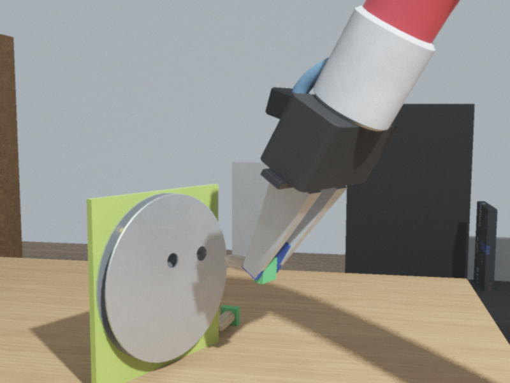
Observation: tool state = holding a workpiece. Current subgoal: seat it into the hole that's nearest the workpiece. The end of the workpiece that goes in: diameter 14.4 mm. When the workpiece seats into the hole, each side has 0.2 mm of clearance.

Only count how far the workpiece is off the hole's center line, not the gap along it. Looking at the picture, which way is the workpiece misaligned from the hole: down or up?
Down
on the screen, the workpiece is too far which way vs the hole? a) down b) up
a
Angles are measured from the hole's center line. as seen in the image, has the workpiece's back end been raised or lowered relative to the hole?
it's been lowered.
